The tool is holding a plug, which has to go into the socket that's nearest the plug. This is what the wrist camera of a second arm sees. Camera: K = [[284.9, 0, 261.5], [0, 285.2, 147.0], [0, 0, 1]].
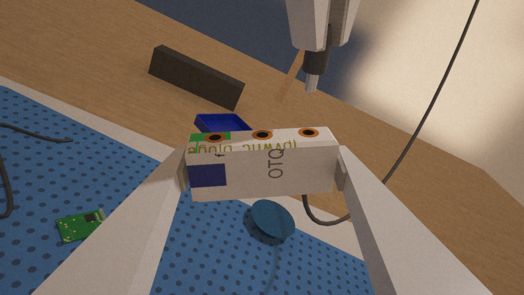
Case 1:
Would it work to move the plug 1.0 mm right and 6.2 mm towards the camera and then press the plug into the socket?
Not yet. Swing the plug's rear end 6 deg left and 8 deg away from the camera, pivoting on its tip. Then make that move, and guide it straight in.
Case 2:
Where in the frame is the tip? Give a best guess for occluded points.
[309, 91]
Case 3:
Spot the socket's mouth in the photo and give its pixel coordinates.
[308, 132]
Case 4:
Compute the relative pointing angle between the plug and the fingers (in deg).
10
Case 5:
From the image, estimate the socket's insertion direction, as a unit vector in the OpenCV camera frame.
[0.01, 0.86, 0.51]
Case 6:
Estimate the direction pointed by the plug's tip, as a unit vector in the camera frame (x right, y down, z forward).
[-0.06, 0.77, 0.64]
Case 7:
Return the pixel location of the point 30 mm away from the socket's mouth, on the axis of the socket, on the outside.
[313, 73]
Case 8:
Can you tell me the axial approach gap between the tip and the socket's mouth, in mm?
19.5
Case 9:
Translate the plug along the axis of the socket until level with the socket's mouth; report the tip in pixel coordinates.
[306, 126]
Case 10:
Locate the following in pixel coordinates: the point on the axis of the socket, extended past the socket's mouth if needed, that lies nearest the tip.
[311, 95]
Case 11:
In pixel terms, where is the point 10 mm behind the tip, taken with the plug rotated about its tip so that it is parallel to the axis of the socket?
[311, 70]
